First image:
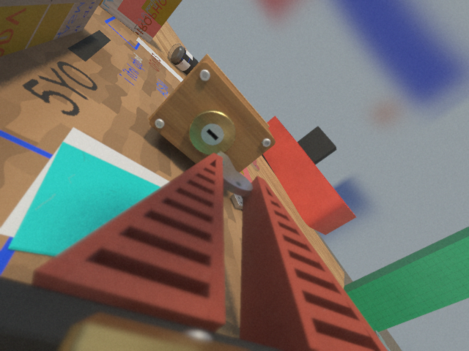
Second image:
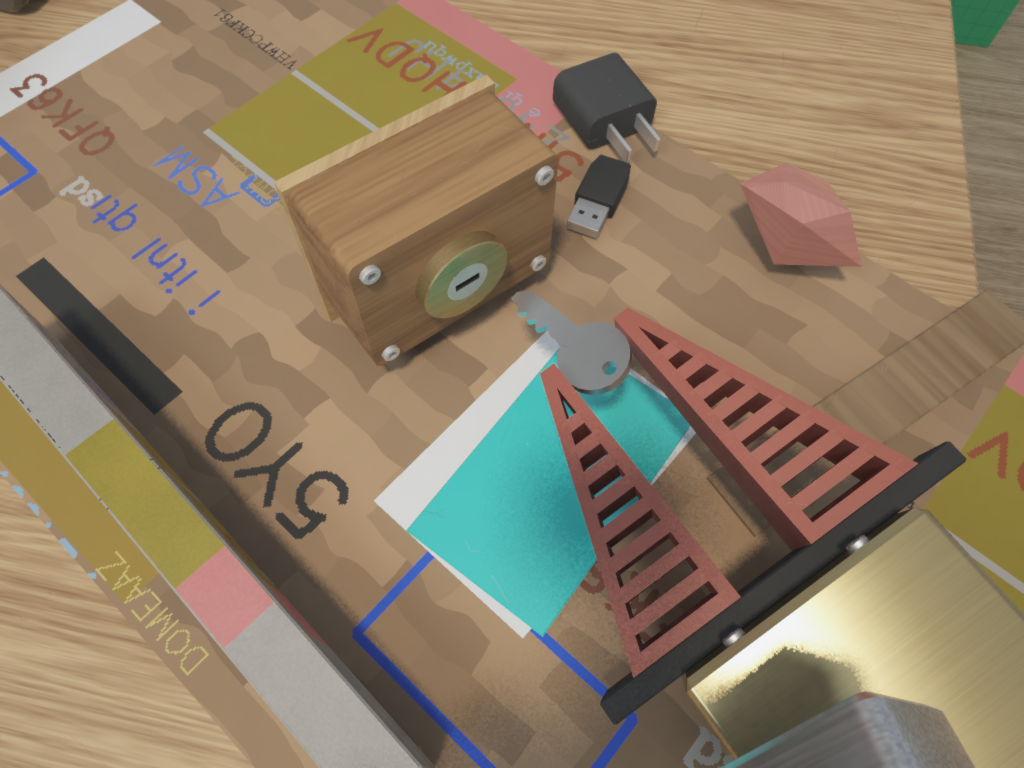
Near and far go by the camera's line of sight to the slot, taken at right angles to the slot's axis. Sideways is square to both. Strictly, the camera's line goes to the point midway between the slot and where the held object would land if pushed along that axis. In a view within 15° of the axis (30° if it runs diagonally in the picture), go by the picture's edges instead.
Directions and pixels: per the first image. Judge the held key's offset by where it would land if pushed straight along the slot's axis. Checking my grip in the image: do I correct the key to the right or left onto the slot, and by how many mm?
Left, 5 mm
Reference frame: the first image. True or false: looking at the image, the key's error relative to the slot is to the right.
True
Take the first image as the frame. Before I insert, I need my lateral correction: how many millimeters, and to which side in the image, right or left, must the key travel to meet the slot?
5 mm, left
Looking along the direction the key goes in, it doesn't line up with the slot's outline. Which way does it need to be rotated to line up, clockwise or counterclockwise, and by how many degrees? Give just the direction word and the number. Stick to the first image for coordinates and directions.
clockwise 16
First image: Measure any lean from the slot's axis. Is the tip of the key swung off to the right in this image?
No.
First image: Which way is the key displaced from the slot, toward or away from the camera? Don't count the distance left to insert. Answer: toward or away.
away
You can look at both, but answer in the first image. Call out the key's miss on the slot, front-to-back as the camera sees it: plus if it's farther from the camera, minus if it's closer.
+8 mm
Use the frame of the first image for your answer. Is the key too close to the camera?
No.
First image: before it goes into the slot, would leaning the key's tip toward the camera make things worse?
no
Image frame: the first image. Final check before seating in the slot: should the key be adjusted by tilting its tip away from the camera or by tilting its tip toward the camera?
It should be adjusted by tilting its tip 2° toward the camera.
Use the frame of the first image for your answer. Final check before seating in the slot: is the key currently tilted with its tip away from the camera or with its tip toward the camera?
It is tilted with its tip 2° away from the camera.
